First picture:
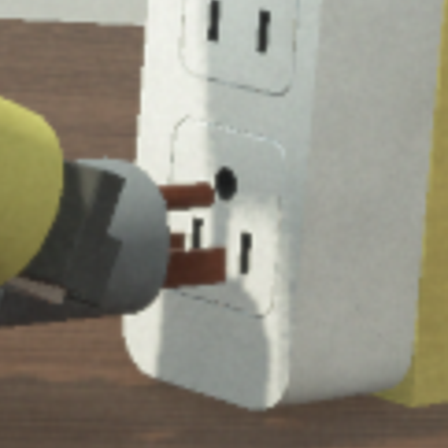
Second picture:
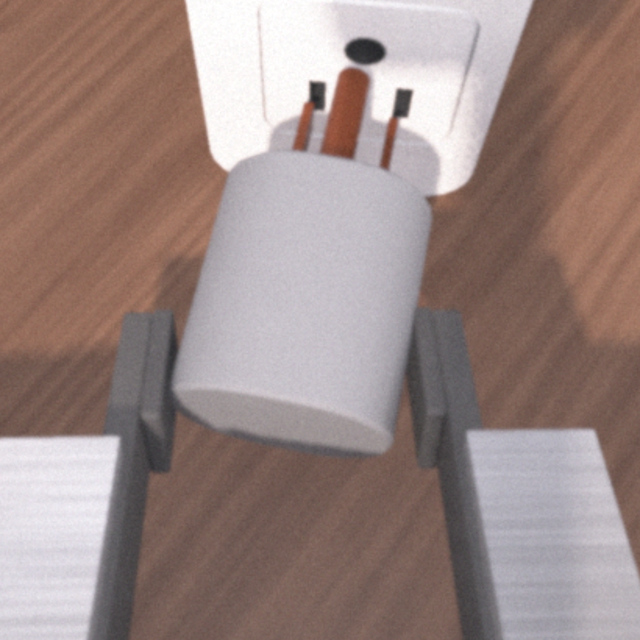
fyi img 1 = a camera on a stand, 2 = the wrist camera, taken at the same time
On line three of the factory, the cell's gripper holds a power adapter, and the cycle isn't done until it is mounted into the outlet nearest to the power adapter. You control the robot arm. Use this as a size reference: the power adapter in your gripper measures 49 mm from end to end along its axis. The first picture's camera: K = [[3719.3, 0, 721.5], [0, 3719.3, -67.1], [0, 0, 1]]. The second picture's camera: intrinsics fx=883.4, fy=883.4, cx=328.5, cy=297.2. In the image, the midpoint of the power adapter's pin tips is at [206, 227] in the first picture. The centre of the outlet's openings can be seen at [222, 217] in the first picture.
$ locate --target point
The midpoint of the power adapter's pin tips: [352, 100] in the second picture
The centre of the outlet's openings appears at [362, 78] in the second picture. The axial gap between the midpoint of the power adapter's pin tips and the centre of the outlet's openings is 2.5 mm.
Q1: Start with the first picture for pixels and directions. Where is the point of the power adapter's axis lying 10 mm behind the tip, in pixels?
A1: [159, 232]
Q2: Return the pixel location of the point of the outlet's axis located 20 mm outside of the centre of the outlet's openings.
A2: [135, 226]
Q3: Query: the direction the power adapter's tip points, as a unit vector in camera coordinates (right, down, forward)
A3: [0.73, -0.02, 0.68]
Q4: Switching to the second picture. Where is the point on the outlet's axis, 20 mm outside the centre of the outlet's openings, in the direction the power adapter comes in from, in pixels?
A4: [352, 200]
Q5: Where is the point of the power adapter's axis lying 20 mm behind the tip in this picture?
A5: [325, 221]
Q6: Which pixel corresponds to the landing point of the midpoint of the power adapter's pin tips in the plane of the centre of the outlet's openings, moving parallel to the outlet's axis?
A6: [353, 86]
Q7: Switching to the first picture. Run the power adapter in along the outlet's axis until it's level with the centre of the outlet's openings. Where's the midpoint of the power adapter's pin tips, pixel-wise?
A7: [217, 226]
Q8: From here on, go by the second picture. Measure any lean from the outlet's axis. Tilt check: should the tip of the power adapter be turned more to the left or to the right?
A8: left
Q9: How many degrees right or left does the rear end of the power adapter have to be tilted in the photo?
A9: 6.5° right.
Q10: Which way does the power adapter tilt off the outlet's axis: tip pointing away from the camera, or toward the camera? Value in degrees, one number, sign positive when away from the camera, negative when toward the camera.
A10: -0.9
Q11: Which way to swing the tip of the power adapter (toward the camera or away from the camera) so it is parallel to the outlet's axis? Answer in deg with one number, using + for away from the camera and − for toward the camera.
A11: 0.9
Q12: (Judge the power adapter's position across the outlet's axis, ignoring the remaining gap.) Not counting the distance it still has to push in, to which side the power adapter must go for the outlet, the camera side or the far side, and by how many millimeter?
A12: To the camera side, 1.9 mm.
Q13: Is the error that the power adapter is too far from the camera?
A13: Yes
